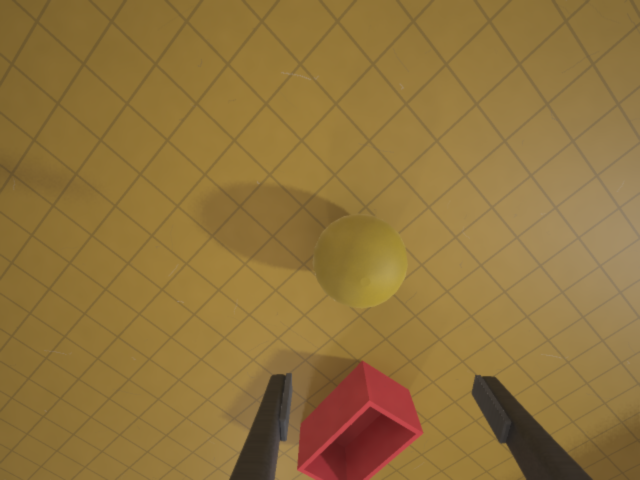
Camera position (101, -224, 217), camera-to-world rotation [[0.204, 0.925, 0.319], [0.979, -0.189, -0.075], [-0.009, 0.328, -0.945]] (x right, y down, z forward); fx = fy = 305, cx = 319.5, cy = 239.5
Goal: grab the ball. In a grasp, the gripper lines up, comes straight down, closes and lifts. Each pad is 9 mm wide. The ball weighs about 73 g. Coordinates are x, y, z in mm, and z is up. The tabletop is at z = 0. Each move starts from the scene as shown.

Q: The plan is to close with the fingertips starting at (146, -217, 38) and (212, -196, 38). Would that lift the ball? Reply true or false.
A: true

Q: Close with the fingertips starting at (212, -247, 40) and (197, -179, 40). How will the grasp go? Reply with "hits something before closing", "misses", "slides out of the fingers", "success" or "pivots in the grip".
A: slides out of the fingers

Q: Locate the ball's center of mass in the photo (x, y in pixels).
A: (359, 260)

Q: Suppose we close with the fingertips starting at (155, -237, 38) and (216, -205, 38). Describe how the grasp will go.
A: It's held firmly, and lifts cleanly.

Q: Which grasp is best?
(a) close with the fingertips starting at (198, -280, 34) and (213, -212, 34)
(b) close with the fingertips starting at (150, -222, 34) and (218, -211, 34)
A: (b)
